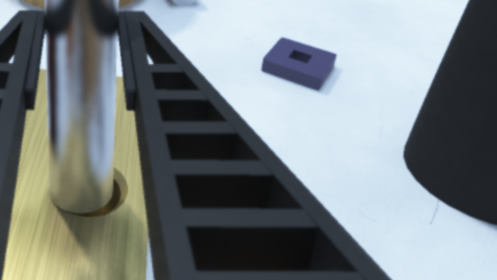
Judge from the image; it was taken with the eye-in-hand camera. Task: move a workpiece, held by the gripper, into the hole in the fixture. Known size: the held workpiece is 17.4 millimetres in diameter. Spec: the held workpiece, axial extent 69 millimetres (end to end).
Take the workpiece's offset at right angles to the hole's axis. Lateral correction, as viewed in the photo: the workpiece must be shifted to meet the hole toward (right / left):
Right
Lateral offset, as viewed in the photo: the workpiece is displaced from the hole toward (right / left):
Left
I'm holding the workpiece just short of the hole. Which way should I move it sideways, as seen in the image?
Right.
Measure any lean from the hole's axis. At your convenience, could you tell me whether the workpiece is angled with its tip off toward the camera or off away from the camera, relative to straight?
Toward
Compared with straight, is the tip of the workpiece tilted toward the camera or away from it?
The tip is tilted 2° toward the camera.
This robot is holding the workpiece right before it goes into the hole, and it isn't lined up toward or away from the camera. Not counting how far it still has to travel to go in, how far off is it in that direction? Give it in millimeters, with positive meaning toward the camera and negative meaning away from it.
+2 mm
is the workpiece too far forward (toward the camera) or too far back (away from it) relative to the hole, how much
too far forward, 2 mm
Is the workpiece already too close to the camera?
Yes
